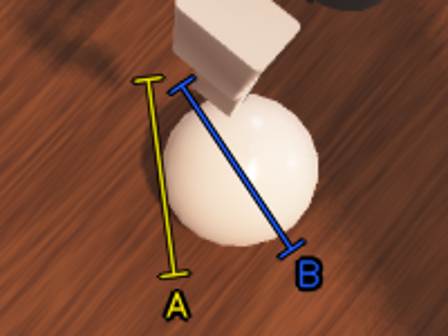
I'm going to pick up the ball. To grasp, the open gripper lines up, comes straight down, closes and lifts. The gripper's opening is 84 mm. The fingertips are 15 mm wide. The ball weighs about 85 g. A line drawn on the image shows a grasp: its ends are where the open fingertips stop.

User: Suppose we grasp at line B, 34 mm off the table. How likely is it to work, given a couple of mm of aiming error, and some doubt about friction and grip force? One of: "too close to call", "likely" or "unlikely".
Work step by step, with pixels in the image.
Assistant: Open fingertips: (181, 85) and (291, 249)
Way in: clear.
The fingers overlap it by 31 mm from their tips.
Width at the pads: 64 mm
Once gripped, the pads press on it about 10° from head-on.
Weight: about 85 g
Center of mass: (238, 170), 1 mm horizontally from the middle of where it's gripped
The pads can hold that.
Answer: likely
